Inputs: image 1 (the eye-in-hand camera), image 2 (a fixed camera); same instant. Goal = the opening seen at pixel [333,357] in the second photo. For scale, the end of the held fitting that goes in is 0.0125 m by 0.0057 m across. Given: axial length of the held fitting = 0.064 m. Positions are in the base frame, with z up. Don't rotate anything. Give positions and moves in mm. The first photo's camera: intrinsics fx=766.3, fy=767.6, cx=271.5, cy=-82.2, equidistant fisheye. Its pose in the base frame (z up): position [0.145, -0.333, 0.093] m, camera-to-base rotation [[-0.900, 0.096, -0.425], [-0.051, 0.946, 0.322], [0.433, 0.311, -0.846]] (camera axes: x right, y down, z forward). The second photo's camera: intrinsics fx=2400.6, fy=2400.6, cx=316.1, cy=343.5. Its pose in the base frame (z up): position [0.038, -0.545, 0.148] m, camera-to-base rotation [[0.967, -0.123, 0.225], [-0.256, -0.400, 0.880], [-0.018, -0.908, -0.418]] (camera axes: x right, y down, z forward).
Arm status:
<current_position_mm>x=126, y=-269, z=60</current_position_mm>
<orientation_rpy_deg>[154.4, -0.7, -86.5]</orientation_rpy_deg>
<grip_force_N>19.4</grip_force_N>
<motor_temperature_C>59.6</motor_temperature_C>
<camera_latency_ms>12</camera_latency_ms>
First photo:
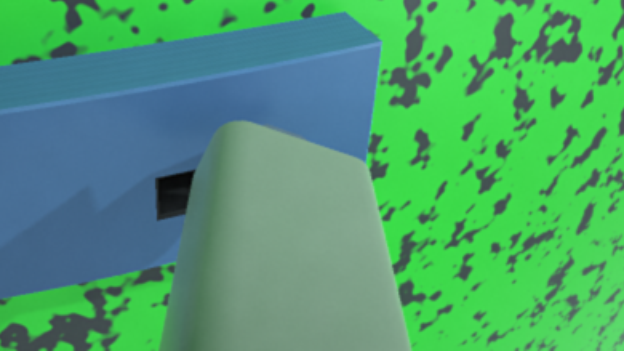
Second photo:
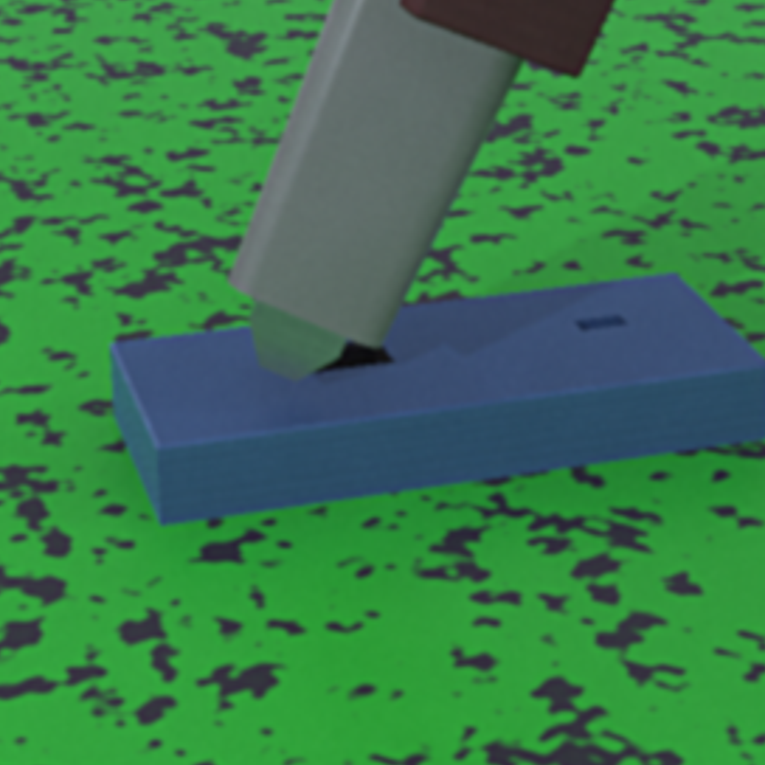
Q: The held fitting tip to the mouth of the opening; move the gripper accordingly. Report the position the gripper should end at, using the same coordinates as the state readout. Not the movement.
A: x=136, y=-260, z=57
